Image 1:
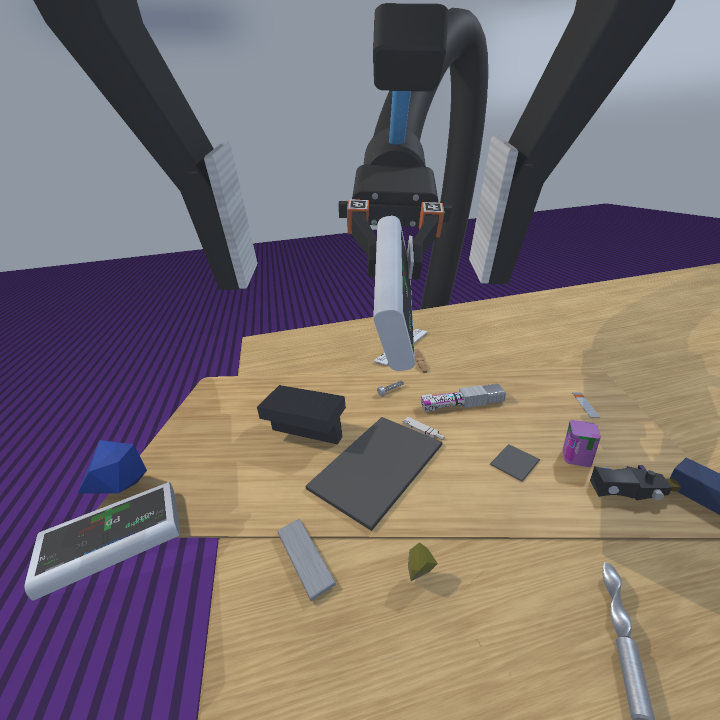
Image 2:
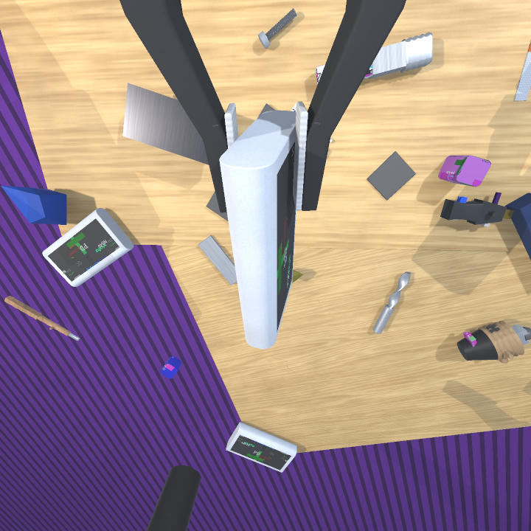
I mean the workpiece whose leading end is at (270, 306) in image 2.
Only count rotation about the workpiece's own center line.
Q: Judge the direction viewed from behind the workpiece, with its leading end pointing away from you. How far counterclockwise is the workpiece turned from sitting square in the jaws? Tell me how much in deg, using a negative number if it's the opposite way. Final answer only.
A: -16
